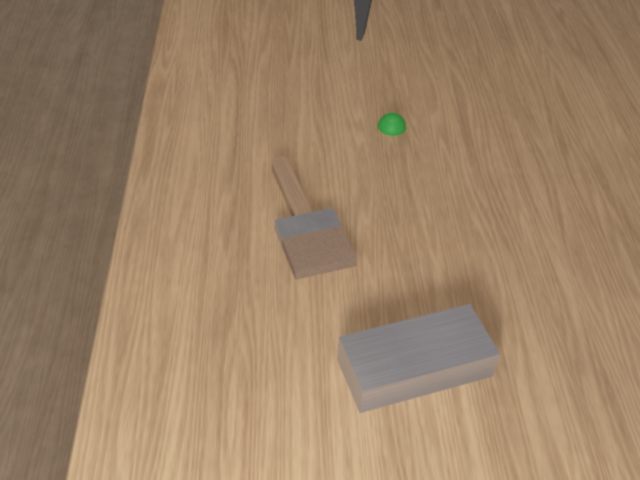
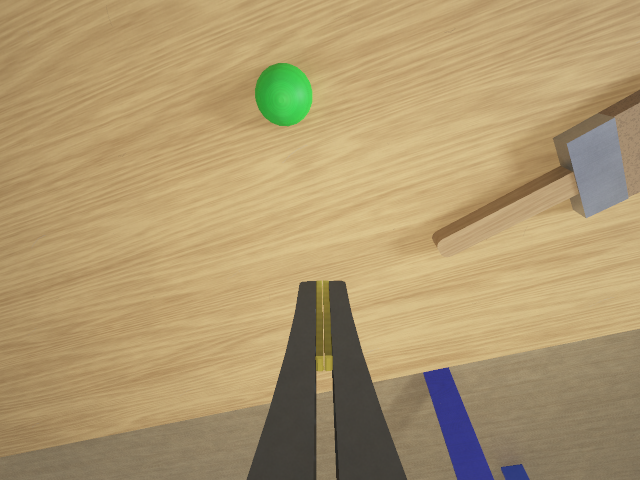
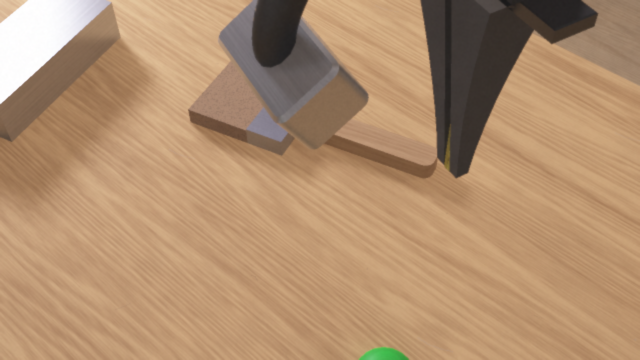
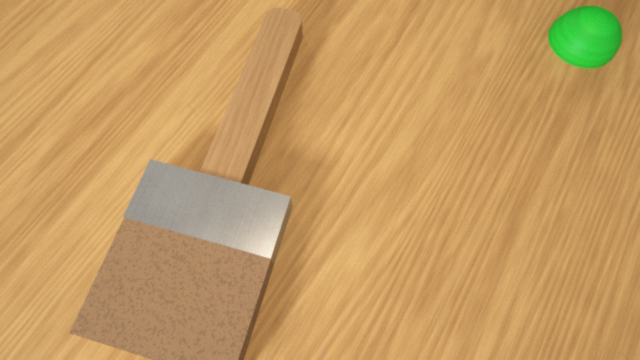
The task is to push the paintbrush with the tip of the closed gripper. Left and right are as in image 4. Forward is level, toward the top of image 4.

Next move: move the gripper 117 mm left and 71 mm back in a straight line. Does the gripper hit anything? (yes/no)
no
